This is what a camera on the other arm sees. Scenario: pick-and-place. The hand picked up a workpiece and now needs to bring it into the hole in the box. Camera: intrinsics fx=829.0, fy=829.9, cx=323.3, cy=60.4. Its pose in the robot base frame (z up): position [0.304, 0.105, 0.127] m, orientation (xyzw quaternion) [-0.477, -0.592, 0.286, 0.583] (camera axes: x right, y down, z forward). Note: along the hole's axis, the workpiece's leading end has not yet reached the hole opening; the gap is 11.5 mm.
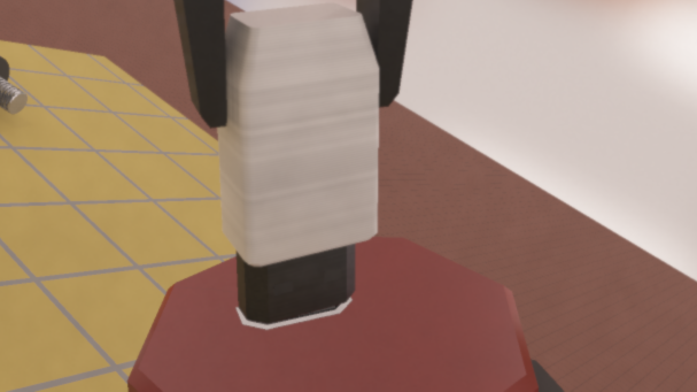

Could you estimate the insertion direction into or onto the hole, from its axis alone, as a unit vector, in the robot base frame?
[-0.05, 0.46, -0.89]
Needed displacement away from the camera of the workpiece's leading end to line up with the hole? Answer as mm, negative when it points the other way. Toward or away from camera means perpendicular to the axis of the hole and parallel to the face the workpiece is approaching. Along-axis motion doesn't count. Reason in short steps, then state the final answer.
Tip at [301, 304], hole at [296, 308]
Gap along the axis ≈ 11.5 mm
Pushed straight in, it lands at [304, 387]
Its miss has a component of 78.9 px closer to the camera
Scale that way ≈ 4.65 px/mm
Offset = 78.9 / 4.65 = 17.0 mm
=> +17.0
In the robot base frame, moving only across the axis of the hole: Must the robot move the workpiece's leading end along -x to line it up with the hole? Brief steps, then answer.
Move right ≈ -0.6 mm, along [0.08, 0.89, 0.45]
Move farther from the camera ≈ 17.0 mm, along [-1.00, 0.05, 0.08]
x: -0.6 × 0.08 + 17.0 × -1.0 = -17.0 mm
=> Yes
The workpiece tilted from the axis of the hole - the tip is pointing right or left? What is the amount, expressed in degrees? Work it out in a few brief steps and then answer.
Tip at [301, 304]
30 mm back along its center line: [296, 59]
If it were straight, that would be at [290, 60]
The difference has a component of 6.4 px right
At about 9.29 px/mm, that's 6.4 / 9.29 = 0.7 mm
Its tail end leans asin(0.7 / 30) = 1° that way, so its tip points left
=> 1° left
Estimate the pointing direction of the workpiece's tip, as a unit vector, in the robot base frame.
[-0.04, 0.43, -0.90]
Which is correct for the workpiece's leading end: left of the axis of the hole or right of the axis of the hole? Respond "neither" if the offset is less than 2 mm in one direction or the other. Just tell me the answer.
neither
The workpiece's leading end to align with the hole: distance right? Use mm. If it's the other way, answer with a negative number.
-0.6
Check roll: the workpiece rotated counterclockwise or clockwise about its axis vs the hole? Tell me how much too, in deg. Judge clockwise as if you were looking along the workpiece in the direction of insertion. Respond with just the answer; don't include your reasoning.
7° counterclockwise
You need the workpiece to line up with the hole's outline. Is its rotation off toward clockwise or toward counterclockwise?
It's off toward counterclockwise.
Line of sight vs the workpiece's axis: 58°
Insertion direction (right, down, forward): [0.03, 0.96, 0.28]
